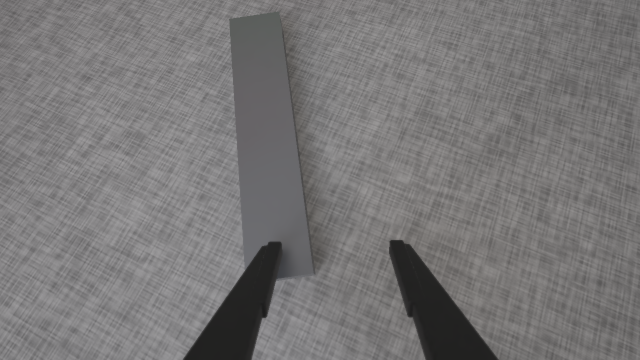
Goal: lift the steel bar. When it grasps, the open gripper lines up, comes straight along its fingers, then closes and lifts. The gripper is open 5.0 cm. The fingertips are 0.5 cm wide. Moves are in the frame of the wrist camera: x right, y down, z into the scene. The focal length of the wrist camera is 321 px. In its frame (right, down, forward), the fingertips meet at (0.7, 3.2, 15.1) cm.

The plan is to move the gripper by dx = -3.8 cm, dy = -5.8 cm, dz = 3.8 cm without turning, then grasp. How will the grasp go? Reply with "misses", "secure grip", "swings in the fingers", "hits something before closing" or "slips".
secure grip

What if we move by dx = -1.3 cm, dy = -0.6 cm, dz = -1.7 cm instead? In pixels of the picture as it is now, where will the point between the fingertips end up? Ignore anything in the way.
(305, 241)

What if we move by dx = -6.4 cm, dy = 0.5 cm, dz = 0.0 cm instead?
(199, 259)

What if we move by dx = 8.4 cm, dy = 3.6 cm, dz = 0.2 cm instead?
(513, 322)
